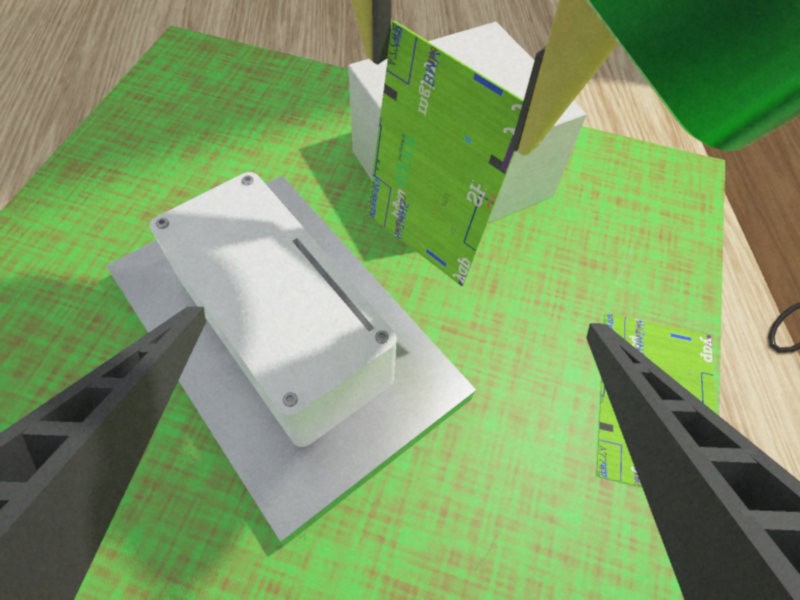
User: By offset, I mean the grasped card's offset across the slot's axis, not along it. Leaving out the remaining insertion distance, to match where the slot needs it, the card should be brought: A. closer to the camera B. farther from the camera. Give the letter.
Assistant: A
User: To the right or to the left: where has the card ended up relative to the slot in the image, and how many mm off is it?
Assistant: To the right, 35 mm
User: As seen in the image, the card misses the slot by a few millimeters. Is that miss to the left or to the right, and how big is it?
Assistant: To the right, 35 mm
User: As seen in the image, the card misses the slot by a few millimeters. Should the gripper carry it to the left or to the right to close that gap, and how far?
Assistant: To the left, 35 mm
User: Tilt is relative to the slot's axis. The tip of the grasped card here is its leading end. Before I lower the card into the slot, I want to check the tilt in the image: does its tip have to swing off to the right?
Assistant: Yes
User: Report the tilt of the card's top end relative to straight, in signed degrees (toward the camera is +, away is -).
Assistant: -5°
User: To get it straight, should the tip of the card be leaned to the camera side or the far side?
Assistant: Lean it 5° to the far side.
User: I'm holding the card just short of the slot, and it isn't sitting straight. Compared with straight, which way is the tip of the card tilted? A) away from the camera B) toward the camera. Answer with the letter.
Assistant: B
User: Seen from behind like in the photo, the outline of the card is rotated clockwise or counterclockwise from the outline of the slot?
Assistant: counterclockwise
